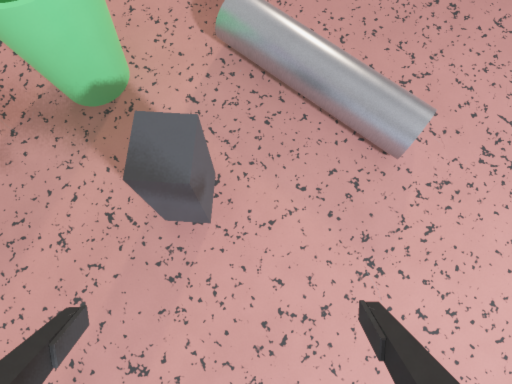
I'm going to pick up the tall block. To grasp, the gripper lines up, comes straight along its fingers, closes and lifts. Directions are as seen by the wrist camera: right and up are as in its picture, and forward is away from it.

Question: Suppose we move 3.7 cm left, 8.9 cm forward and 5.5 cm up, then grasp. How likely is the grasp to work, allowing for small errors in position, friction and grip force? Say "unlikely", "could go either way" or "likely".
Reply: likely

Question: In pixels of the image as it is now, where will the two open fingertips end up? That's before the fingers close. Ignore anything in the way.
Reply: (94, 163) and (249, 161)

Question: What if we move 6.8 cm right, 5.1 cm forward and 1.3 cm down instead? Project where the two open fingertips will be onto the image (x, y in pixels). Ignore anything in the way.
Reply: (286, 307) and (474, 303)

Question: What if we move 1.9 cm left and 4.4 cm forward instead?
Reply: (90, 282) and (288, 278)

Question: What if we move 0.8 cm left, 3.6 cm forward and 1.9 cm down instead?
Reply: (106, 332) and (314, 328)

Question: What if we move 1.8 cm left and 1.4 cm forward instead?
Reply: (56, 301) and (298, 297)

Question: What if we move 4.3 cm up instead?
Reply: (88, 181) and (358, 177)

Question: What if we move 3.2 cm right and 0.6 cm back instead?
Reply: (183, 320) and (466, 315)
